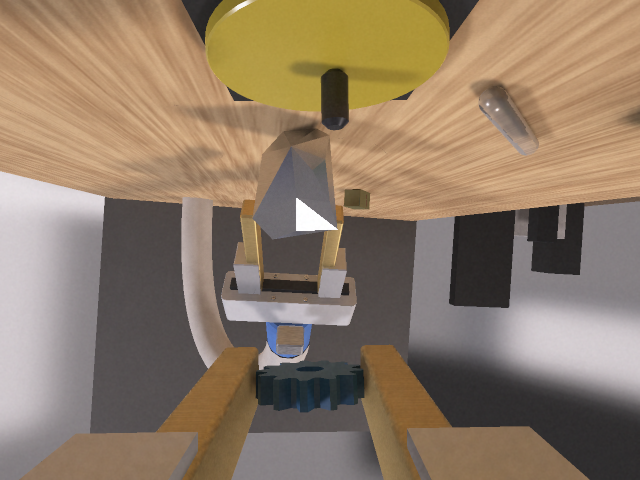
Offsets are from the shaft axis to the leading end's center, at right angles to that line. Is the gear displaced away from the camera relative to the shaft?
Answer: Yes
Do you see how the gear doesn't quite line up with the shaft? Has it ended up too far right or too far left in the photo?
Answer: It's ended up too far left.
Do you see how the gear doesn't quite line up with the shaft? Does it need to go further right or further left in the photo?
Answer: It needs to go further right.
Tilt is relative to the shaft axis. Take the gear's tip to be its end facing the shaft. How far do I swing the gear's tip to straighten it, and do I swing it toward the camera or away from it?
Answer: 11°, toward the camera
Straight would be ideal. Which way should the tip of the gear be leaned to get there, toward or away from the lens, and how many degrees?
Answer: Toward the lens, 11°
